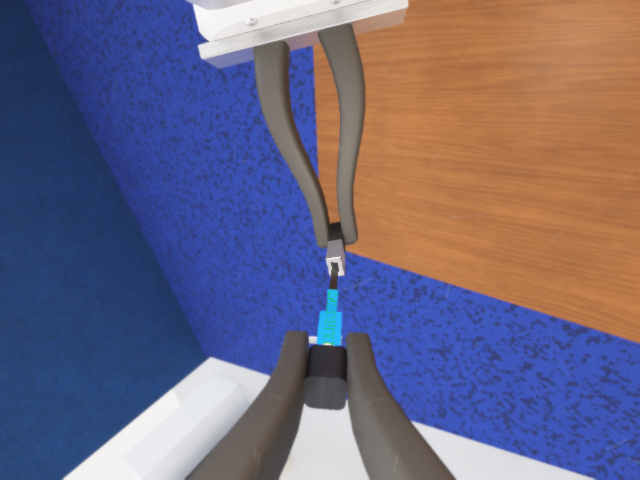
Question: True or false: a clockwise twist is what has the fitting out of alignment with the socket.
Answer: True
